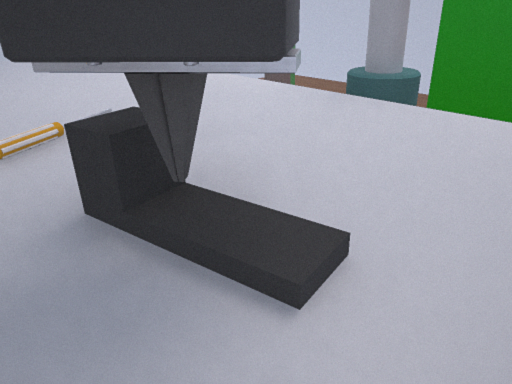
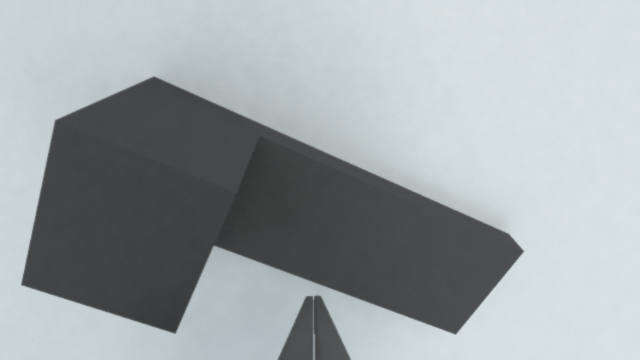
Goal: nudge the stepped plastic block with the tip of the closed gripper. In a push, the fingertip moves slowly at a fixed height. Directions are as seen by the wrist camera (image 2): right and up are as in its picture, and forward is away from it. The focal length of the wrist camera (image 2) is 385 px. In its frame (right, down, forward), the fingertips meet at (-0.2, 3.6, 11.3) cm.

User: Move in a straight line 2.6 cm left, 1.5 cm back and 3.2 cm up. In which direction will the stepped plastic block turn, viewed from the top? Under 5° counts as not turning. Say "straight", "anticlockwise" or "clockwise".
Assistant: straight

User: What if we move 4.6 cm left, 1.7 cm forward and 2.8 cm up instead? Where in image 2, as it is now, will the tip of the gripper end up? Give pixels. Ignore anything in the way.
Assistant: (178, 205)

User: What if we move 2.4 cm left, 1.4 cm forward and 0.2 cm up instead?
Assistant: (241, 282)

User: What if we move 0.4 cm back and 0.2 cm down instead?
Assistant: (313, 316)

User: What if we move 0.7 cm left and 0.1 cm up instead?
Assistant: (288, 298)

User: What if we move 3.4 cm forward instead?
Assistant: (315, 274)
